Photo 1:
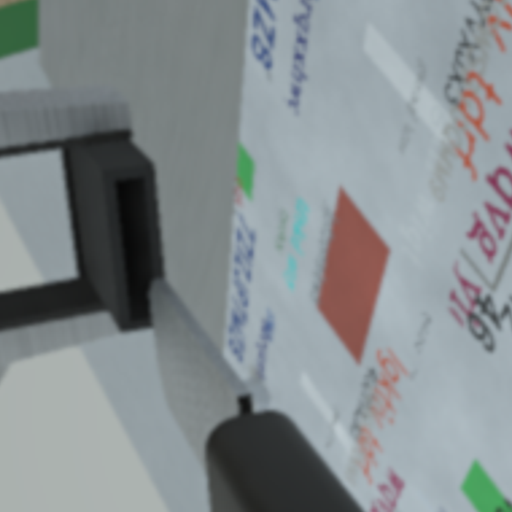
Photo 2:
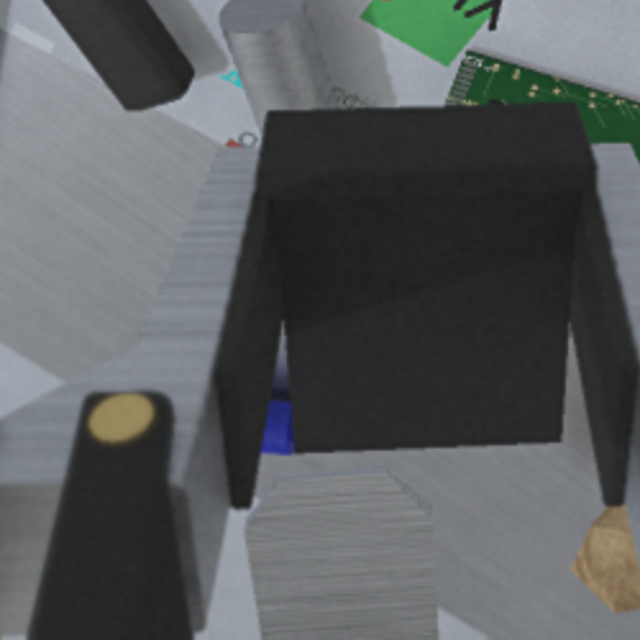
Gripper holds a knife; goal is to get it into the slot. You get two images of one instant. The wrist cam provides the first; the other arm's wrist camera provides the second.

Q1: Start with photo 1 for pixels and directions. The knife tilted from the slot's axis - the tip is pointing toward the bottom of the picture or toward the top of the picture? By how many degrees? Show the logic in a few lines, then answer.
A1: Tip at (156, 328)
50 mm back along its center line: (231, 444)
If it were straight, that would be at (238, 455)
The difference has a component of 11.4 px toward the top of the picture
At about 6.07 px/mm, that's 11.4 / 6.07 = 1.9 mm
Its tail end leans asin(1.9 / 50) = 2° that way, so its tip points toward the bottom of the picture
So: 2° down
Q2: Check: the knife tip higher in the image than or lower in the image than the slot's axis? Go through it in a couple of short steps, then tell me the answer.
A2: Tip at (156, 328), slot at (137, 251)
Gap along the axis ≈ 9.2 mm
Pushed straight in, it lands at (144, 310)
Its miss has a component of 59.7 px toward the bottom of the picture
Scale that way ≈ 5.09 px/mm
Offset = 59.7 / 5.09 = 11.7 mm
So: lower
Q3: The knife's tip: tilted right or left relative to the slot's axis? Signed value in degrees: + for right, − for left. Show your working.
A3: Tip at (156, 328)
50 mm back along its center line: (231, 444)
If it were straight, that would be at (238, 455)
The difference has a component of 5.9 px left
At about 6.8 px/mm, that's 5.9 / 6.8 = 0.9 mm
Its tail end leans asin(0.9 / 50) = 1° that way, so its tip points right
So: 1
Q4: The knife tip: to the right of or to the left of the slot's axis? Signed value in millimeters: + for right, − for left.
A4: 0.4
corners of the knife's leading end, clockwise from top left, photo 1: (149, 293), (155, 293), (162, 361), (157, 362)
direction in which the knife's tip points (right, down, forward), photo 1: [-0.36, -0.40, 0.85]
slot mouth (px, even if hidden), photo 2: (427, 416)
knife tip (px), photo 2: (333, 473)
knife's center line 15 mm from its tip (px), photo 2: (342, 557)
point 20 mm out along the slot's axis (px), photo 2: (428, 531)
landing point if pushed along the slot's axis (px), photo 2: (329, 419)
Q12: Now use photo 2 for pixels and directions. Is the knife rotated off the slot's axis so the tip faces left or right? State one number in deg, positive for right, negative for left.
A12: -2
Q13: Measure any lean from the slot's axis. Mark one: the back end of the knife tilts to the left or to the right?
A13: right
